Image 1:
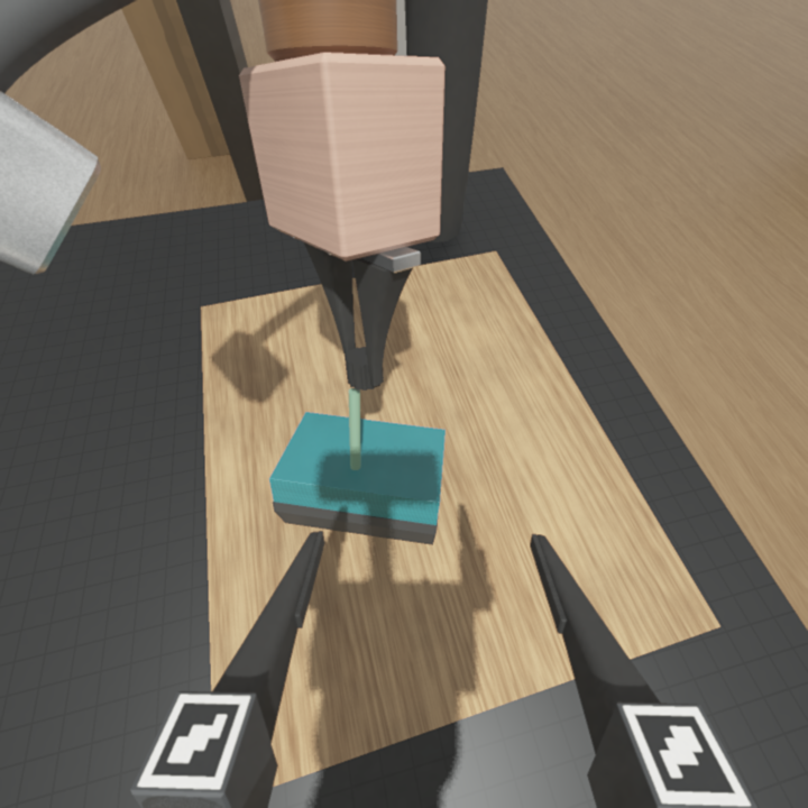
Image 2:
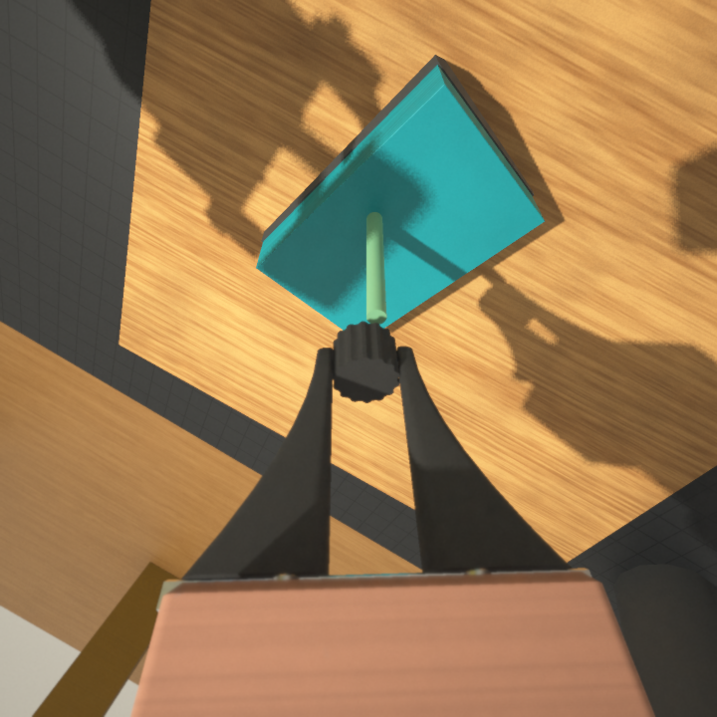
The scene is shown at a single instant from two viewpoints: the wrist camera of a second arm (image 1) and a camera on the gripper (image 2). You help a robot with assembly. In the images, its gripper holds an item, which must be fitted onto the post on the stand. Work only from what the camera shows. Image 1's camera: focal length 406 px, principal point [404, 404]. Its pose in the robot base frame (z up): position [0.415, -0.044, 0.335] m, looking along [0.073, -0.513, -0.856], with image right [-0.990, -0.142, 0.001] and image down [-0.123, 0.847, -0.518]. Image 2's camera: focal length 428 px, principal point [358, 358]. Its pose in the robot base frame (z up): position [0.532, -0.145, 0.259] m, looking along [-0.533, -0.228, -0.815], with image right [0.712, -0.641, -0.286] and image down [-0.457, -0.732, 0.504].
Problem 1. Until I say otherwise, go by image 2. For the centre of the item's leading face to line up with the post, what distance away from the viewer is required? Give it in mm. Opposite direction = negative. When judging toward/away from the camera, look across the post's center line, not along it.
-5.4
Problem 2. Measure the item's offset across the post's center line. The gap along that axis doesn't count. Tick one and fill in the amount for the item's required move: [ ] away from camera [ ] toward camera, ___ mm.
Toward camera, 5.4 mm
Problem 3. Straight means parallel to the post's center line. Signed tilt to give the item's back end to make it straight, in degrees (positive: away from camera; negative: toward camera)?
+4°
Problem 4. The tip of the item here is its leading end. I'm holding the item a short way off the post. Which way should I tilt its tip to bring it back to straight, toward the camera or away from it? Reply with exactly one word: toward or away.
toward
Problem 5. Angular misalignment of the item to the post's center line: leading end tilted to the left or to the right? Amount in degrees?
Left, 2°
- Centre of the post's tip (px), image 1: [354, 391]
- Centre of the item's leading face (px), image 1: [365, 380]
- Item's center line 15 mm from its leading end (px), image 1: [363, 358]
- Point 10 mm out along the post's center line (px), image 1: [353, 377]
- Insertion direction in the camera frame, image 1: [-0.06, 0.81, 0.59]
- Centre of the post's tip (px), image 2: [376, 317]
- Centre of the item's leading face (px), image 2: [364, 345]
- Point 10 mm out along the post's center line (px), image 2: [376, 338]
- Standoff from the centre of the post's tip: 8.2 mm
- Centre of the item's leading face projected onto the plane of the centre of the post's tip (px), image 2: [364, 328]
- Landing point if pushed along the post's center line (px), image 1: [365, 391]
